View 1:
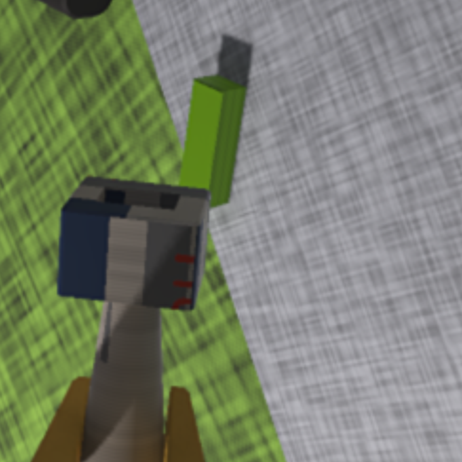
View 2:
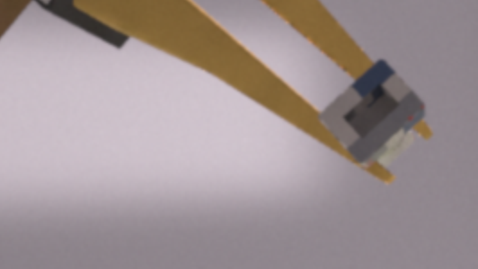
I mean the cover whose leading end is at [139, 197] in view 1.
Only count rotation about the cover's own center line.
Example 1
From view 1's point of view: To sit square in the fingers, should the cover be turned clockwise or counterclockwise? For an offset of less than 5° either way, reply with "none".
counterclockwise
